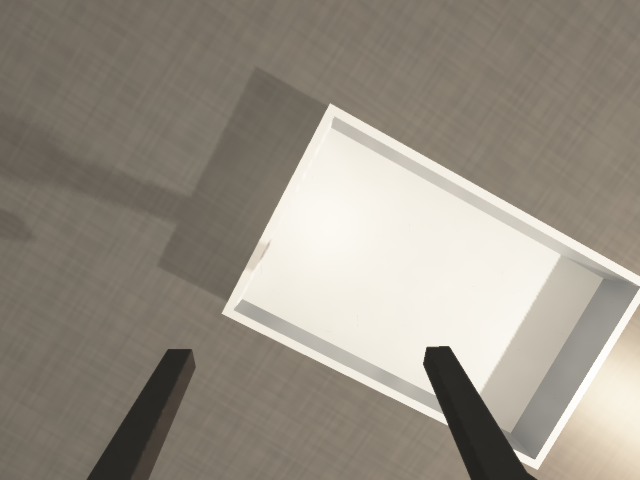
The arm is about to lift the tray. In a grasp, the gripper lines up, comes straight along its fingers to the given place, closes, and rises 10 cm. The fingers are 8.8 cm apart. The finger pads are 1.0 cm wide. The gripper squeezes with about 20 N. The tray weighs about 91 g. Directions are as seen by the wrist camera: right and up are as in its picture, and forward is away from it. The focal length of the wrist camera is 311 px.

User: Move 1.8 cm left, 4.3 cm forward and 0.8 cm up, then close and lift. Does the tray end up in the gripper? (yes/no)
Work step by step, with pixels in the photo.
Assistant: Open fingertips: (193, 311) and (363, 310)
Their height above the table: 0.7 cm
Way in: clear.
The fingers overlap it by 1.7 cm from their tips.
Width at the pads: 3.4 cm
Once gripped, the pads press on it about 15° from head-on.
Weight: about 91 g
Center of mass: (427, 289)
The pads can hold that.
Answer: yes
